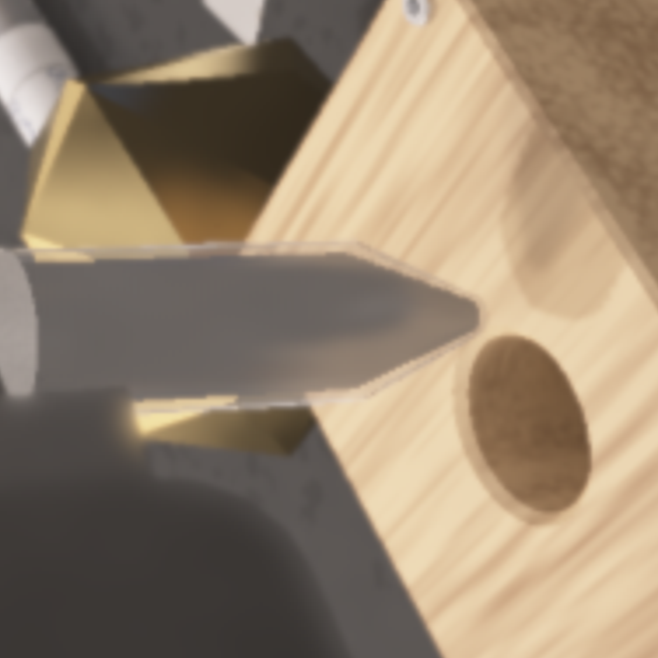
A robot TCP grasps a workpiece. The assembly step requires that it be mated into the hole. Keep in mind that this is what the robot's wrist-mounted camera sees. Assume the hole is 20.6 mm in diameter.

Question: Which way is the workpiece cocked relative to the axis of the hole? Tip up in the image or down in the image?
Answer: down
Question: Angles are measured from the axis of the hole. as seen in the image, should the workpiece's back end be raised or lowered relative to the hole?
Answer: it should be lowered.
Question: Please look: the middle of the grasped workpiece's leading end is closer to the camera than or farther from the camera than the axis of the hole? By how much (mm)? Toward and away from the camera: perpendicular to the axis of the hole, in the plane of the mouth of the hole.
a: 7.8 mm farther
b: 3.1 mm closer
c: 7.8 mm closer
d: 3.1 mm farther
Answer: c
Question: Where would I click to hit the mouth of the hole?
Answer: [518, 426]
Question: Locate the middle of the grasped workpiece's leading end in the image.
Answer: [476, 315]
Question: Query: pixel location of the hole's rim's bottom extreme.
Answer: [547, 515]
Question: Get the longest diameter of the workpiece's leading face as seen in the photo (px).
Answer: 39 px
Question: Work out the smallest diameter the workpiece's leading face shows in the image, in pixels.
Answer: 23 px
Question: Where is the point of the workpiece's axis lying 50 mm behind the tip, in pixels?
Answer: [44, 334]
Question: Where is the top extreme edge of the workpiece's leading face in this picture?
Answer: [473, 296]
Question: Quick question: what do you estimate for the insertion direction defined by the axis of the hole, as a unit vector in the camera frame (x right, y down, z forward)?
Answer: [0.91, -0.21, 0.35]
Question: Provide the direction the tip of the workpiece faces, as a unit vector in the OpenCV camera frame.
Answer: [0.95, -0.03, 0.32]
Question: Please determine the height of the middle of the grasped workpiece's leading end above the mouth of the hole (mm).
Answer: 6.5 mm
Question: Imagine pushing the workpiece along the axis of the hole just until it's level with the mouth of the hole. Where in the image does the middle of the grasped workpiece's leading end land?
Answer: [524, 302]
